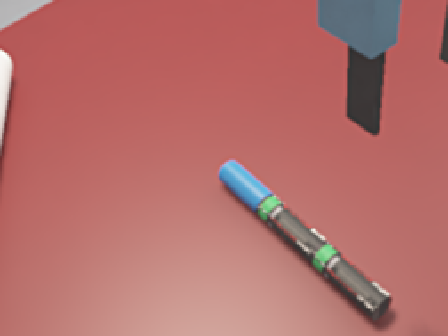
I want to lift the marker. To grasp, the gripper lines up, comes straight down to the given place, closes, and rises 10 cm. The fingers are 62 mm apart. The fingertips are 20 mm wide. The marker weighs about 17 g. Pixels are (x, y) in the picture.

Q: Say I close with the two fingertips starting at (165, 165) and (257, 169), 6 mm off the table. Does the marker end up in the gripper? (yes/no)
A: no
